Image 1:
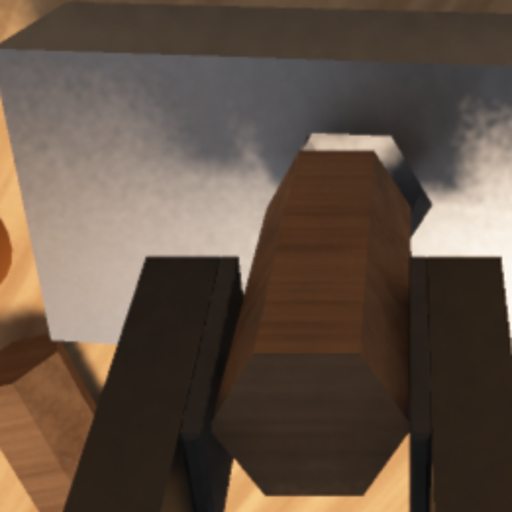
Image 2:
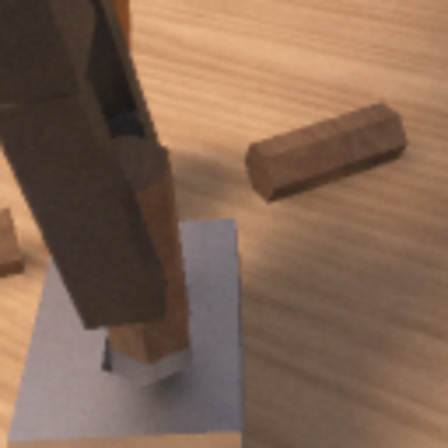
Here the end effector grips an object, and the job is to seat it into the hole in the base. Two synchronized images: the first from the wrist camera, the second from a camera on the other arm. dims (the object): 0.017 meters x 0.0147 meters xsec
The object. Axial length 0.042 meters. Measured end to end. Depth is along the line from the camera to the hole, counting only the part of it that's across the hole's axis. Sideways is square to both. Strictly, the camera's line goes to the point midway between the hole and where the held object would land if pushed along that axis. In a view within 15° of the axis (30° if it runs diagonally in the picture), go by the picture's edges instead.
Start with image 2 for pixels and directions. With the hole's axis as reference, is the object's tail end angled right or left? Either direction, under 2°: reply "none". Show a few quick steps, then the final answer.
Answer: Tip at (151, 330)
30 mm back along its center line: (131, 217)
If it were straight, that would be at (133, 200)
The difference has a component of 3.7 px left
At about 5.76 px/mm, that's 3.7 / 5.76 = 0.6 mm
Its tail end leans asin(0.6 / 30) = 1° that way, so its tip points right
Answer: none
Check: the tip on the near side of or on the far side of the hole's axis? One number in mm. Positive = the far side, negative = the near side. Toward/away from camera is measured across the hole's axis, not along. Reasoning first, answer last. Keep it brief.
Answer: Image 2: tip at (151, 330), hole at (147, 350)
Image 1: tip at (338, 208), hole at (352, 200)
Let g be the gap along the axis, d the offset away from image 2's camera, and s the offset to the right in image 2
s ≈ 1.1 mm
In image 2 it looks 3.6 mm out along the axis: 0.75 g + 0.66 d = 3.6
In image 1 it looks -1.1 mm across the axis (right is positive): -0.83 d - 0.55 s = -1.1
Solving: g = 4.3 mm, d = 0.6 mm
Answer: 0.6
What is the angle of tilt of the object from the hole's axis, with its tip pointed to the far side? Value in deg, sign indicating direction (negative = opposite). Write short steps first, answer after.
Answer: If it were straight, the object would be seen about 50° from end-on
It's seen about 41° from end-on
Its tail end leans 50 - 41 = 9° to the near side, so its tip points to the far side
Answer: 9
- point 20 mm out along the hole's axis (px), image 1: (314, 282)
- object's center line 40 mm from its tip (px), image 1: (312, 414)
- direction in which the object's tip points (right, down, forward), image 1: [0.00, -0.48, 0.88]
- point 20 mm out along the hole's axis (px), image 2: (136, 267)
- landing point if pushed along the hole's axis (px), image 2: (153, 347)
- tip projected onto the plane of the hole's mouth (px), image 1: (346, 192)
